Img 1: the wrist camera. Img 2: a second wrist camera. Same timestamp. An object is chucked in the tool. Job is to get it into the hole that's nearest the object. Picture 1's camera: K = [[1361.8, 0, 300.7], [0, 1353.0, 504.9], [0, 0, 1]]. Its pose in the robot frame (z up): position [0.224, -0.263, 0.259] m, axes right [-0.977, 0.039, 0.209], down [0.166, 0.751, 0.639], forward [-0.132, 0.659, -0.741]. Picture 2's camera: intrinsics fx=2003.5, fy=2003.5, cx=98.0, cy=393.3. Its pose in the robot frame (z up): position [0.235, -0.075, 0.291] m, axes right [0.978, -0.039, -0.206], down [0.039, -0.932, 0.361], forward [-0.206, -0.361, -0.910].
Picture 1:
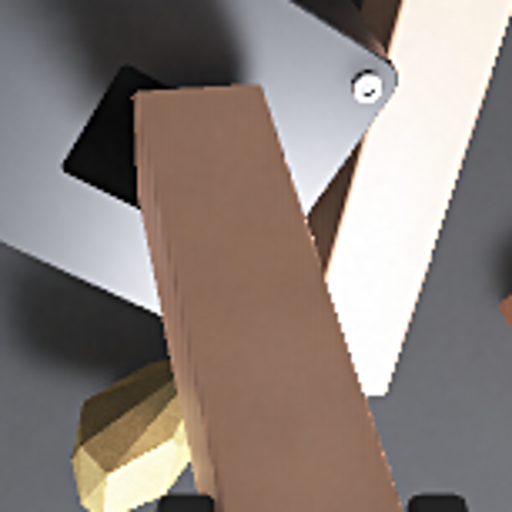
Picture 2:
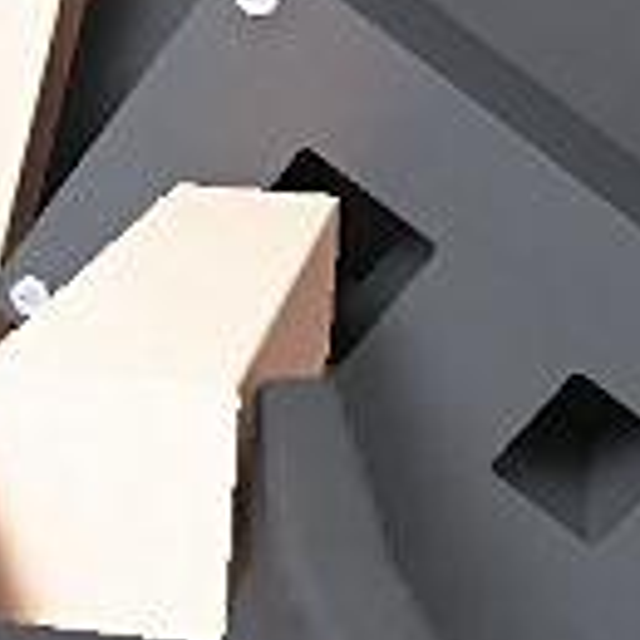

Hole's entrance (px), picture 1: x=146, y=146
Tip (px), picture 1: x=198, y=144
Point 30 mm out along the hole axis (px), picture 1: x=170, y=230
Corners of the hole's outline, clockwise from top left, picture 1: x=123, y=61, x=234, y=124, x=167, y=224, x=58, y=169
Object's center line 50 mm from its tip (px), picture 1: x=248, y=332
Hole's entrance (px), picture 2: x=320, y=259
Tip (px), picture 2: x=251, y=272
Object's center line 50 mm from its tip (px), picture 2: x=195, y=357
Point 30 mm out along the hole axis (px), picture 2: x=293, y=336
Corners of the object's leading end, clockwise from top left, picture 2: x=173, y=184, x=340, y=196, x=328, y=361, x=164, y=346
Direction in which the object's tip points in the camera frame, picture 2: [0.19, -0.24, 0.95]
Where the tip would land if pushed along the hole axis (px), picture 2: x=254, y=264
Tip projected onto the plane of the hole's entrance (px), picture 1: x=195, y=135
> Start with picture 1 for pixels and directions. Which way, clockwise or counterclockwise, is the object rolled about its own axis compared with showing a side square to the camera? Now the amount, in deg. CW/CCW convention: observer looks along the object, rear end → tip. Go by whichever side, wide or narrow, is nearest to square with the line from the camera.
Clockwise, 12°
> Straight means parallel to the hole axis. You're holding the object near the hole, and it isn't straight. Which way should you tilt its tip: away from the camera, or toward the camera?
away
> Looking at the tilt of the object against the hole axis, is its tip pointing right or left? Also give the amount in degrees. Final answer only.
Right, 2°
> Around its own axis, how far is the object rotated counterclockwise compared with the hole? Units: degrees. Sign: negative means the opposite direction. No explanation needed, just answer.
34
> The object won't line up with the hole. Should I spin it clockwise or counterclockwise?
Spin it 34° clockwise.
